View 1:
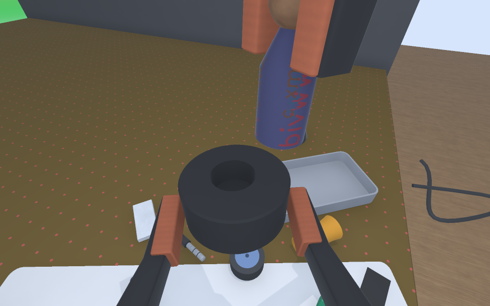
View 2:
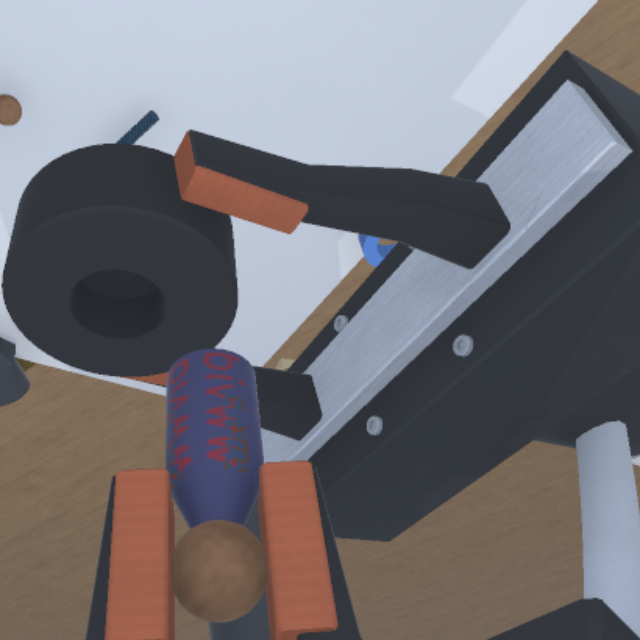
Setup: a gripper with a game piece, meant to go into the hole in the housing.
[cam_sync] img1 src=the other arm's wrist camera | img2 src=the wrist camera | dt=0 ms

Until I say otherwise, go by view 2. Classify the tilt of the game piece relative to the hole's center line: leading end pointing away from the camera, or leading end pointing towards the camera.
Away
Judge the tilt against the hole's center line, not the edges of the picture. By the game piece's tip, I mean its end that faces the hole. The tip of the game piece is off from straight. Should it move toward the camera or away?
toward
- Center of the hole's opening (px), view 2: (118, 306)
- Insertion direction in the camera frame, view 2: [-0.06, -0.78, 0.62]
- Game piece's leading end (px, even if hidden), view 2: (211, 378)
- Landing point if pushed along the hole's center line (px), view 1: (273, 194)
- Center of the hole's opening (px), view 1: (232, 174)
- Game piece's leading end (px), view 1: (278, 136)
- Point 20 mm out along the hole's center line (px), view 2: (112, 383)
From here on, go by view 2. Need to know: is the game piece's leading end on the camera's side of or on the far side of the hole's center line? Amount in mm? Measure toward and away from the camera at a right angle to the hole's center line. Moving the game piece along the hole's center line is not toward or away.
Camera's side, 9 mm
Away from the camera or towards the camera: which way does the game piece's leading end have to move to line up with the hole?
Away
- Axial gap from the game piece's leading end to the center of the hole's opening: 26 mm
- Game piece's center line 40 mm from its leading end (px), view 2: (220, 600)
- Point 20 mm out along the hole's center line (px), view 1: (230, 133)
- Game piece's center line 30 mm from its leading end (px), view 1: (294, 27)
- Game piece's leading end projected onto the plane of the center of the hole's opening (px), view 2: (206, 274)
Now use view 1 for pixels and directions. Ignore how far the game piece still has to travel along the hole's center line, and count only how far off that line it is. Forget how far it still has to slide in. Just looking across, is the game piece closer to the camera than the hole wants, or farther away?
closer
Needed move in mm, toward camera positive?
-11 mm
